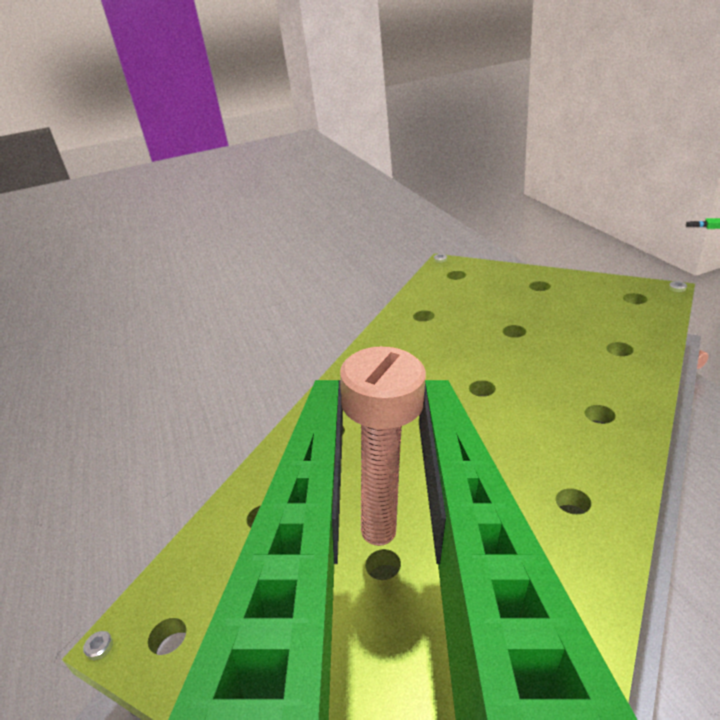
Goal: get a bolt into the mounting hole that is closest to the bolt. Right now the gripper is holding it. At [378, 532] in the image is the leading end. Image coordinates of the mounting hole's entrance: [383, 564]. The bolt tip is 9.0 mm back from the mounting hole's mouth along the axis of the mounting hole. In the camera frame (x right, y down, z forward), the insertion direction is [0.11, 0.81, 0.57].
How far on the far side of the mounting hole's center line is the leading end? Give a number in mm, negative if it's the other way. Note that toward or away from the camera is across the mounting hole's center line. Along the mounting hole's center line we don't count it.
1.9
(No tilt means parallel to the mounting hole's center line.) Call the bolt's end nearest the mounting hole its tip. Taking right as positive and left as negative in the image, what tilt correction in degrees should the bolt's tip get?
7°
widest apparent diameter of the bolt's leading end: 35 px
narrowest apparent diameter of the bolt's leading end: 28 px
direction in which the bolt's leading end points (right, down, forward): [0.00, 0.82, 0.57]
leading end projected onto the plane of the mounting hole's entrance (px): [382, 557]
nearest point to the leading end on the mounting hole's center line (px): [379, 539]
